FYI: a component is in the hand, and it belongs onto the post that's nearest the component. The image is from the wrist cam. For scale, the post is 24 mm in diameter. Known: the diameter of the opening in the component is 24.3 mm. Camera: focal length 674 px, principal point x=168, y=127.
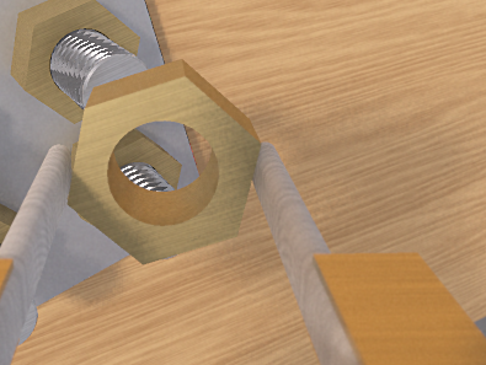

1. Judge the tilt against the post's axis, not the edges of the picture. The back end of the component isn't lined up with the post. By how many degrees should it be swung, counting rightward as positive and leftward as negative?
+25°
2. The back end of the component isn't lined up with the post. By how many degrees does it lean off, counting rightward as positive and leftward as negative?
-25°
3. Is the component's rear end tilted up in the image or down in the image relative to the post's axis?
up
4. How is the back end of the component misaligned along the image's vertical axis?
Tilted up
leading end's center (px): x=162, y=145
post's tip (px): x=119, y=91
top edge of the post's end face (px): x=118, y=57
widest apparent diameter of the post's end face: 72 px
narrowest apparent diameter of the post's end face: 63 px
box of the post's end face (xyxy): [85, 57, 152, 125]
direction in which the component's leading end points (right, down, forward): [-0.01, -0.28, 0.96]
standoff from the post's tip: 43 mm
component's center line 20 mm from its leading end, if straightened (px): x=201, y=178
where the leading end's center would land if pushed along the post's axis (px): x=101, y=93
